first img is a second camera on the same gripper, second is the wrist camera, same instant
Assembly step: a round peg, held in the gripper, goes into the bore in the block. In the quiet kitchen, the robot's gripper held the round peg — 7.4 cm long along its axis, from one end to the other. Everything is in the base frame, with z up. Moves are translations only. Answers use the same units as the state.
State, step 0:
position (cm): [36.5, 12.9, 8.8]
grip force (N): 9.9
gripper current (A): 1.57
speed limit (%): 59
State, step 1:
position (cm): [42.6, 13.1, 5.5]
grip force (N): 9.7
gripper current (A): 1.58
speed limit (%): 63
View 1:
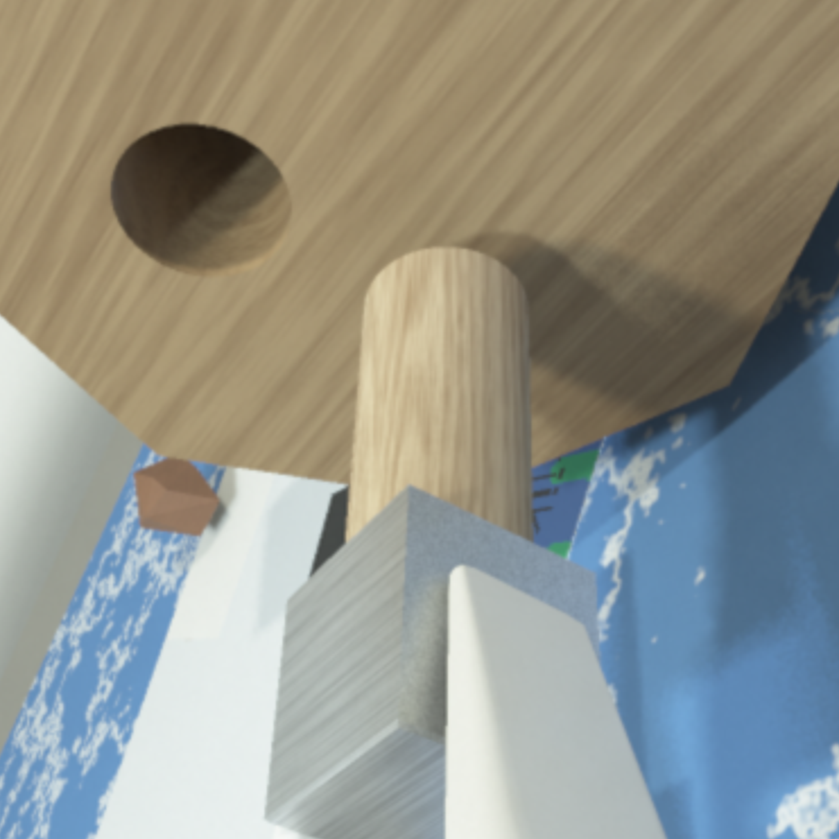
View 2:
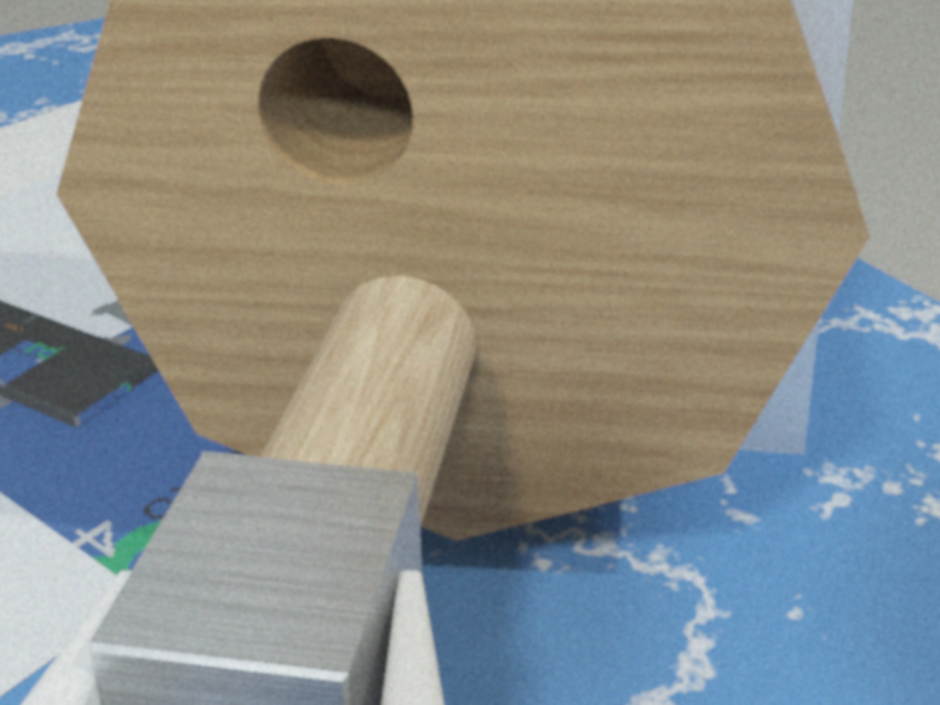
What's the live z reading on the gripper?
5.5 cm

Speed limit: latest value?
63%
